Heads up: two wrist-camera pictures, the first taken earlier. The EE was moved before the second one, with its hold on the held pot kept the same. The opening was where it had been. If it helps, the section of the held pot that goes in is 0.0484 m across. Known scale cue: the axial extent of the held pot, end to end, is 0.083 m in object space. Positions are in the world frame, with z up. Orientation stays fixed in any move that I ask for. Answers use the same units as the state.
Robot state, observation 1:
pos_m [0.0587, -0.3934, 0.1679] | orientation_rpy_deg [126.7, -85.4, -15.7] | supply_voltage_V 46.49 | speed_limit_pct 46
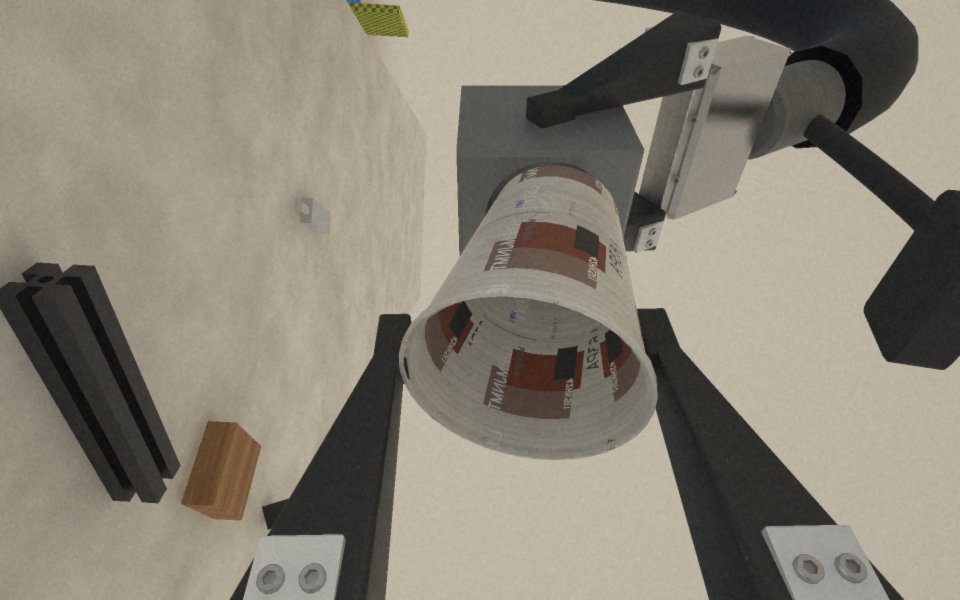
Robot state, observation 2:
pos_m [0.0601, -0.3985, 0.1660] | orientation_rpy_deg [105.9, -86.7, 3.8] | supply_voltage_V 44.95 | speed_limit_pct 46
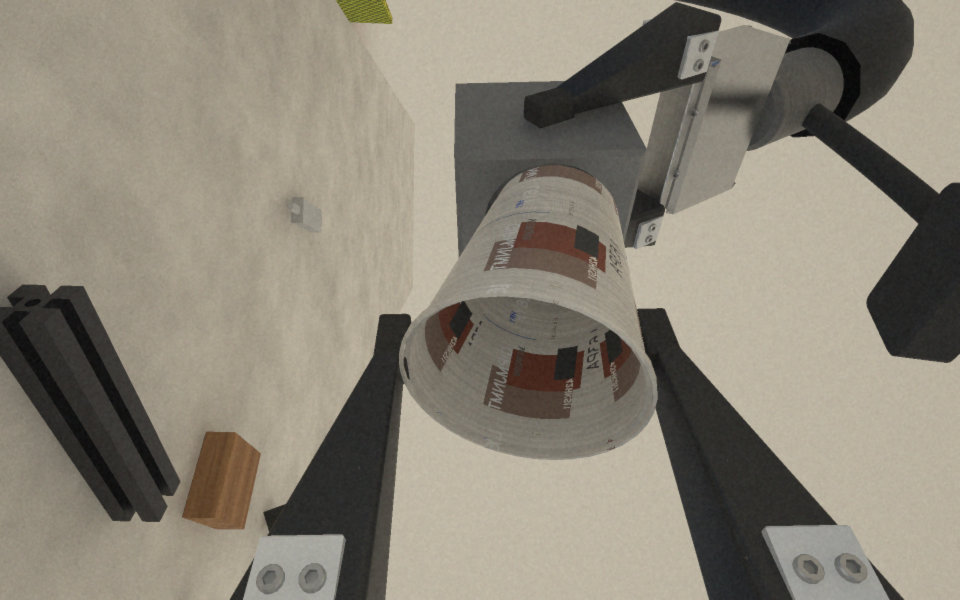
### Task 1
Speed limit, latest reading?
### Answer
46%
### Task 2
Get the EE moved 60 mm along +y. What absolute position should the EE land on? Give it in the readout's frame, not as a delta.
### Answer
[0.0601, -0.3385, 0.1660]
